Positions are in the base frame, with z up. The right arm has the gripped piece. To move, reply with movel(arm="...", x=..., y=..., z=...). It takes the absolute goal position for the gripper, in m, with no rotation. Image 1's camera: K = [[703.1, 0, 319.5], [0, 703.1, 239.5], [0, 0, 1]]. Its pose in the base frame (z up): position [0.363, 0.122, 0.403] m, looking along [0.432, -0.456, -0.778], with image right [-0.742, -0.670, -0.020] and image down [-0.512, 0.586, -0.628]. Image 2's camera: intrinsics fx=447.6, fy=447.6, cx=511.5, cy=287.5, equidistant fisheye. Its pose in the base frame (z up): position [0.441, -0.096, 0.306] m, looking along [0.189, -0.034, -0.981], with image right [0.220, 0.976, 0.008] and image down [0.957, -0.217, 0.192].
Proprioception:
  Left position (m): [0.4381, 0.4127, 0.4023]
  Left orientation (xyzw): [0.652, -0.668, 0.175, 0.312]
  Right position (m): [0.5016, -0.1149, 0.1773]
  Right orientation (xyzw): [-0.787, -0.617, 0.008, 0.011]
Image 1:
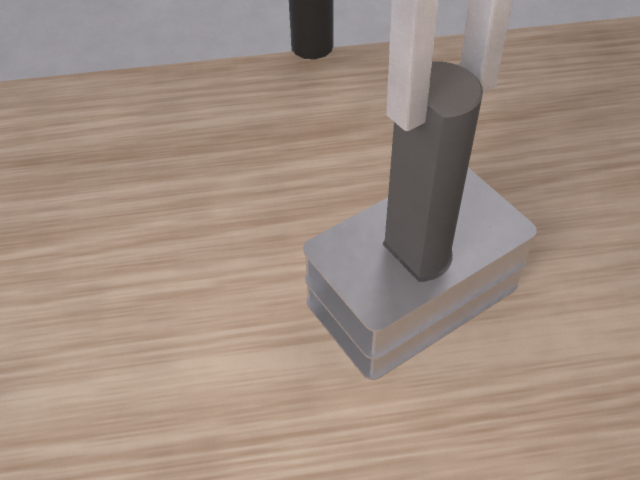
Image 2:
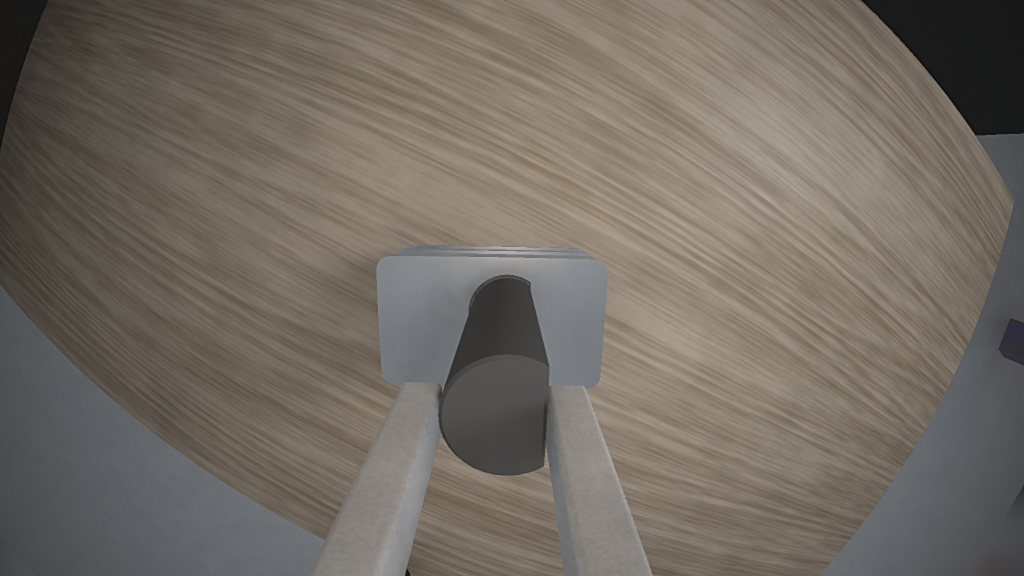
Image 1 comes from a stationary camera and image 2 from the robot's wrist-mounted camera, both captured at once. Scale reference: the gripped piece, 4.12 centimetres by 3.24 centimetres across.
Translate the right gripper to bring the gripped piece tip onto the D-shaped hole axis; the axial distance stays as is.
movel(arm="right", x=0.5014, y=-0.1151, z=0.1773)
